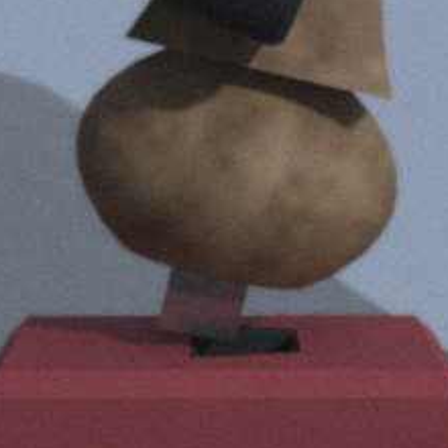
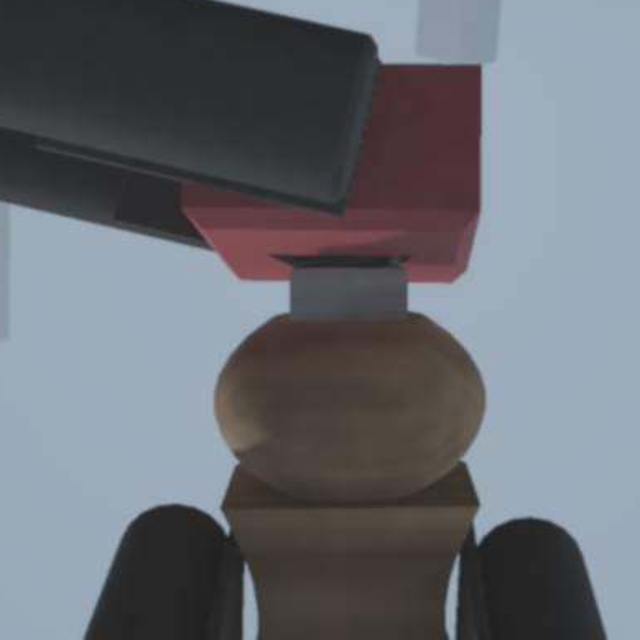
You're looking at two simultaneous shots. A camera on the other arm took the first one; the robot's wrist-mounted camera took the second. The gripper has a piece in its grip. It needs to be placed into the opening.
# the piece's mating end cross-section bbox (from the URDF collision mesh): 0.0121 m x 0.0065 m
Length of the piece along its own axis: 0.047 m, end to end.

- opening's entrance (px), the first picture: (244, 340)
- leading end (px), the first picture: (198, 326)
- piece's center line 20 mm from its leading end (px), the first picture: (252, 98)
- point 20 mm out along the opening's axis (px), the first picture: (244, 104)
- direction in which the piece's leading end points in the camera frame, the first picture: [-0.23, 0.97, -0.03]
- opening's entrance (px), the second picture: (341, 261)
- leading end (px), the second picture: (348, 265)
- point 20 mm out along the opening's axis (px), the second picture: (337, 451)
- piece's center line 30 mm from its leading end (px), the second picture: (351, 551)
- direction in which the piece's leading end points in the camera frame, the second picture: [-0.01, -1.00, -0.02]
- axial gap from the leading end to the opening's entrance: 1.0 mm
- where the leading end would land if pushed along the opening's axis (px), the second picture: (348, 256)
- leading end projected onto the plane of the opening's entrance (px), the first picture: (198, 338)
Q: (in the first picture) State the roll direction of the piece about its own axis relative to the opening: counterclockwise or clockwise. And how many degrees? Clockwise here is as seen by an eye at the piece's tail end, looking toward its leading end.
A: clockwise, 2°
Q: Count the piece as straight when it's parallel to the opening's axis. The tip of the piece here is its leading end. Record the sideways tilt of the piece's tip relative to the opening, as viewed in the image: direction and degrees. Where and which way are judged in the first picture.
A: Left, 13°
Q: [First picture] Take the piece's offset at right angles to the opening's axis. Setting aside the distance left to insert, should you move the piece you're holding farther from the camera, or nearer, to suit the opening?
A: Nearer
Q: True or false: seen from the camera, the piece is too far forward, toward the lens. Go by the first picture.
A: False
